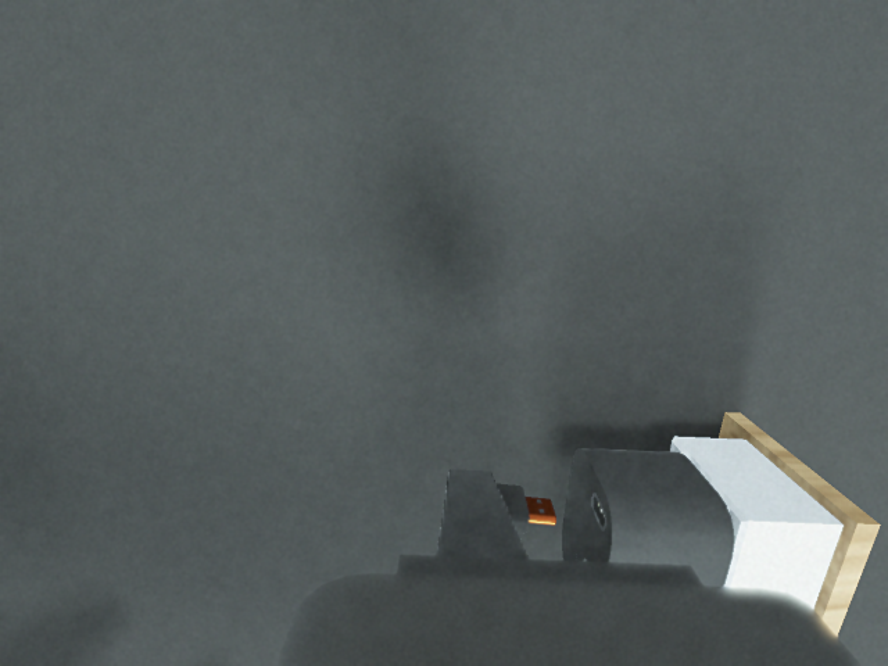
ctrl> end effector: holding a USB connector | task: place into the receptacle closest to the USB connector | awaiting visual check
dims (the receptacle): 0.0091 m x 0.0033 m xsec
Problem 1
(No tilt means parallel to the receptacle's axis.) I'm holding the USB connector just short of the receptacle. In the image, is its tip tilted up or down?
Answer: Down
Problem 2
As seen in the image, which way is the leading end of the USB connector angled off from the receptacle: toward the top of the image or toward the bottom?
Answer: bottom
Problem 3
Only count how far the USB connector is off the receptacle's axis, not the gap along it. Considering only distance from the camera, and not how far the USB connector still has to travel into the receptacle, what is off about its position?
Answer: It is too far from the camera
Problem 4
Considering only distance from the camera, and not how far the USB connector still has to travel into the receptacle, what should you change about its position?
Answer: Move it closer to the camera
